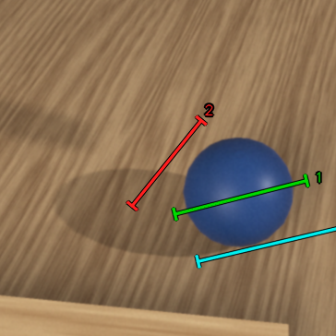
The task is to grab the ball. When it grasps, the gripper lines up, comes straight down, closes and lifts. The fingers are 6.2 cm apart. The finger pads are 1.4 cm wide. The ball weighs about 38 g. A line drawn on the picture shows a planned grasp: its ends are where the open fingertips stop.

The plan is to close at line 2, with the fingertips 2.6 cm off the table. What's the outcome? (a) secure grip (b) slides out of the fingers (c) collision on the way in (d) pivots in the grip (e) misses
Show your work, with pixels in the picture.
Open fingertips: (132, 205) and (201, 120)
Way in: clear.
Between the pads: nothing. They close 0.5 cm to the side of it.
Answer: e
